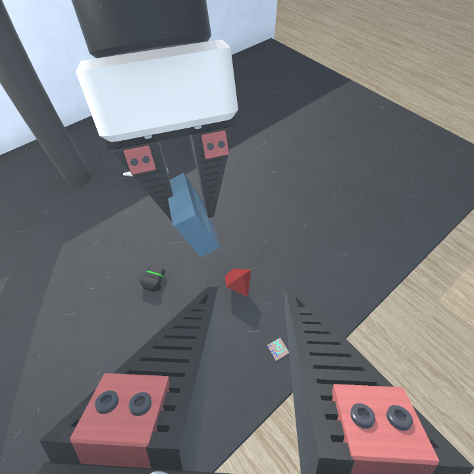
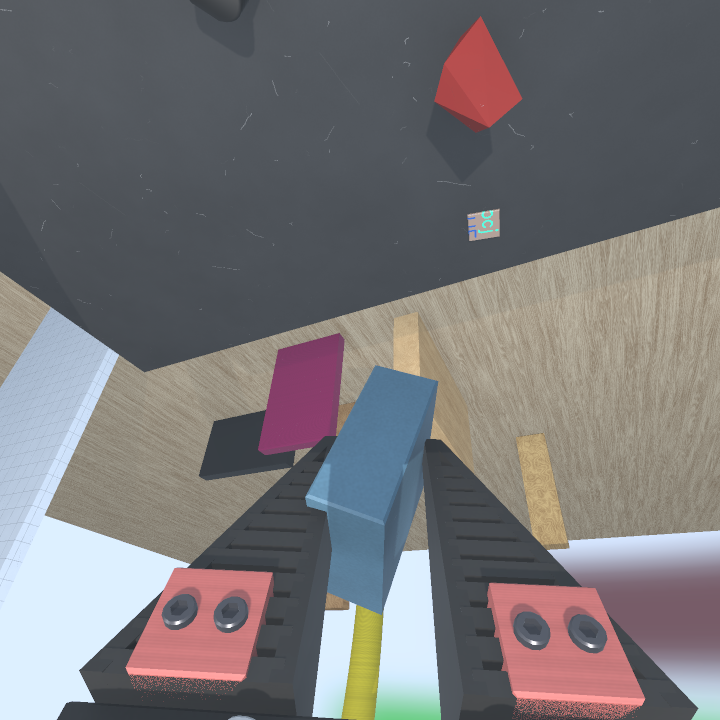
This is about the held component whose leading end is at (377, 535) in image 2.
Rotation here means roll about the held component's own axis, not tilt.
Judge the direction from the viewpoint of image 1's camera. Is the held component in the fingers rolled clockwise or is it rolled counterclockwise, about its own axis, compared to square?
Counterclockwise
